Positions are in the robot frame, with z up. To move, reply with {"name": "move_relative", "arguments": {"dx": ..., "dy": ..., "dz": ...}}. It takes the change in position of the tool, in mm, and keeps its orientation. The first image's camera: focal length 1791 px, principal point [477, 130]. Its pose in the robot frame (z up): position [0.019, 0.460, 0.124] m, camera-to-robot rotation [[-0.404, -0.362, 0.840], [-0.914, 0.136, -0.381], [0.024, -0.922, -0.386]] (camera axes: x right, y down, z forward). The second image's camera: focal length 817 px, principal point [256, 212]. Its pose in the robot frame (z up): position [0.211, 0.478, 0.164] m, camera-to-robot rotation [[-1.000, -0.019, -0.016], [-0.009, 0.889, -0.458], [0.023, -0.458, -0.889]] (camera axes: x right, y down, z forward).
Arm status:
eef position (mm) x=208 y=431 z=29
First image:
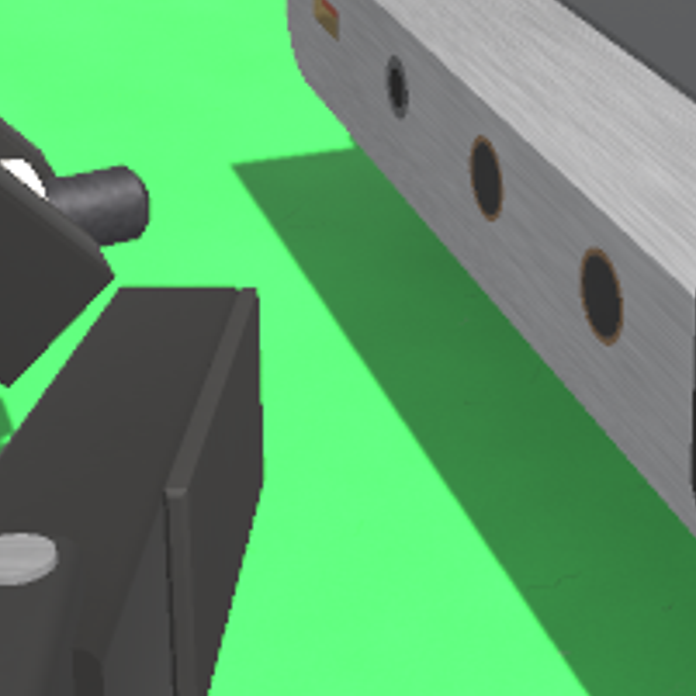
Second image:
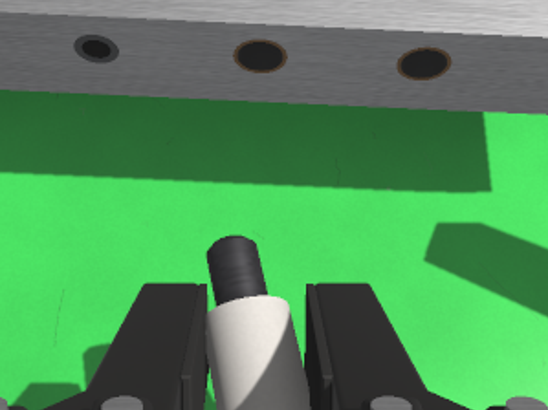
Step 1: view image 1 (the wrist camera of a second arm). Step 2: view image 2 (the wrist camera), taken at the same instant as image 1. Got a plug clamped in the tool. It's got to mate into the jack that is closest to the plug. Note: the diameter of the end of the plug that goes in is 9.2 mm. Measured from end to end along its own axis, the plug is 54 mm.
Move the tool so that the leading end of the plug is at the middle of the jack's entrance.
{"name": "move_relative", "arguments": {"dx": -5, "dy": -43, "dz": -2}}
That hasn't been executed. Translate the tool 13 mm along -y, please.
{"name": "move_relative", "arguments": {"dx": 0, "dy": -13, "dz": 0}}
